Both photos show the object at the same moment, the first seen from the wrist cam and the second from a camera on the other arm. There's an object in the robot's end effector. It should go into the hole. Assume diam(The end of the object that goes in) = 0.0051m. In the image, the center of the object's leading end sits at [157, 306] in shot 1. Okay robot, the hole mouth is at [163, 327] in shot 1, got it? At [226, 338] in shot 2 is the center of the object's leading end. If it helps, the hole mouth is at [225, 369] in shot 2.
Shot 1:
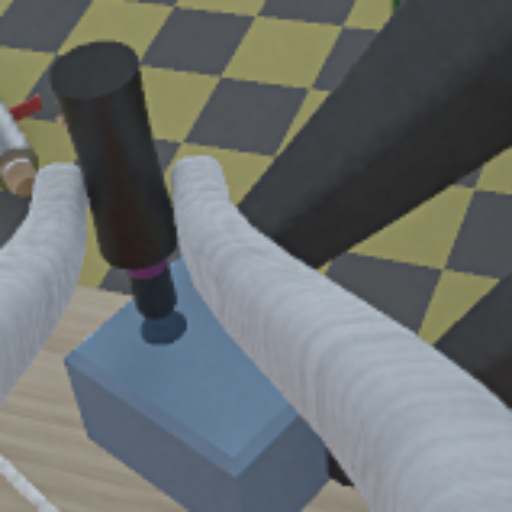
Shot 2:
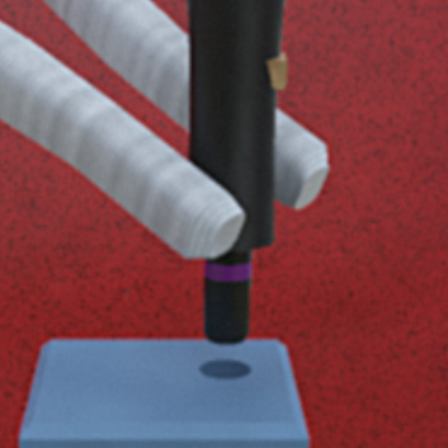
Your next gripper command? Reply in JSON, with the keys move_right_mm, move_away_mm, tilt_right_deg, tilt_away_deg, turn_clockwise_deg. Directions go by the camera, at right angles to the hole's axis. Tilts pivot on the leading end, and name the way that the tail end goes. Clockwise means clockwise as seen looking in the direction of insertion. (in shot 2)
{"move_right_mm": 0.0, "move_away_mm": 0.0, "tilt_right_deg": 0, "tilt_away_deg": 0, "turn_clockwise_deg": 0}
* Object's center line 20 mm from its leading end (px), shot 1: [124, 183]
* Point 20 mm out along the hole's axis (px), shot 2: [229, 190]
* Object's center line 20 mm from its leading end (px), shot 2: [231, 154]
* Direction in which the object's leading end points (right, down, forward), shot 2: [-0.01, 0.90, 0.44]
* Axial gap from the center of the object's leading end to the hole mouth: 3.6 mm
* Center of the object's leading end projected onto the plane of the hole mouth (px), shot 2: [225, 369]
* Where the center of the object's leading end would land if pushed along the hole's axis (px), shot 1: [163, 327]
